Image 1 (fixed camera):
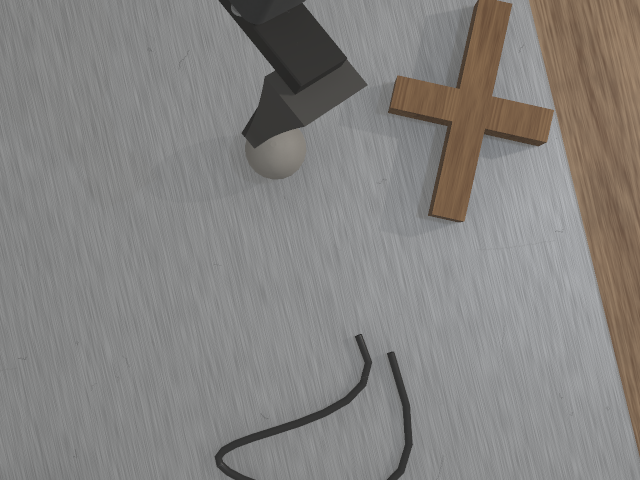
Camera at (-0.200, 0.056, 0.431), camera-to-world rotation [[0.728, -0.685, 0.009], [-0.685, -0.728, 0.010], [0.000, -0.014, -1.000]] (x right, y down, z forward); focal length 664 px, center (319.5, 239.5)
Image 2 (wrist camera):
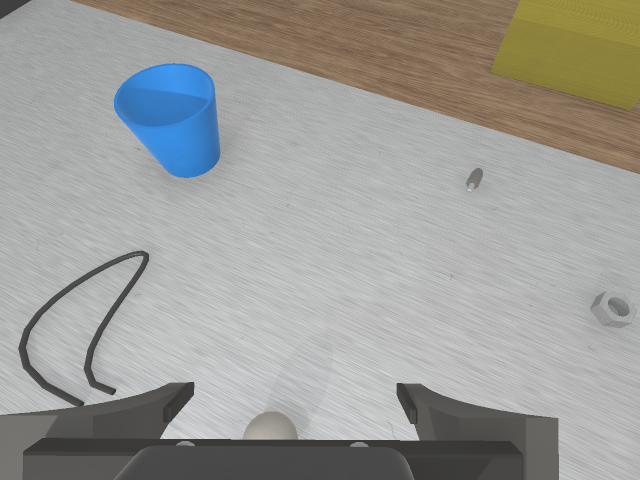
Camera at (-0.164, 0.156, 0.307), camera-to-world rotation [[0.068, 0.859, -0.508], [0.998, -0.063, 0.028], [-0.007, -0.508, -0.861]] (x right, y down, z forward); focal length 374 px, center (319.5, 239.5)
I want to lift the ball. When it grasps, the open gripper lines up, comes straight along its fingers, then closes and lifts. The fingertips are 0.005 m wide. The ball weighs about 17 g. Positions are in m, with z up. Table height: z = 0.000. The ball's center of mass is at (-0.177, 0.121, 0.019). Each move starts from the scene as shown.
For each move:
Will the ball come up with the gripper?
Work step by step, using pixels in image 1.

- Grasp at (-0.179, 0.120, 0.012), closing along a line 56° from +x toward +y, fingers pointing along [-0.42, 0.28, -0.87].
Open fingertips: (265, 97) and (284, 209)
Their height above the table: 0.012 m
Way in: clear.
The fingers overlap it by 0.026 m from their tips.
Width at the pads: 0.037 m
Once gripped, the pads press on it about 10° from head-on.
Weight: about 17 g
Center of mass: (275, 148)
The pads can hold that.
Answer: Yes

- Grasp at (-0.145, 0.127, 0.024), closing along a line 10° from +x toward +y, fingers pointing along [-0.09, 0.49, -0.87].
Open fingertips: (270, 151) and (340, 57)
Their height above the table: 0.024 m
Way in: a finger hits the ball at (279, 157).
Answer: No
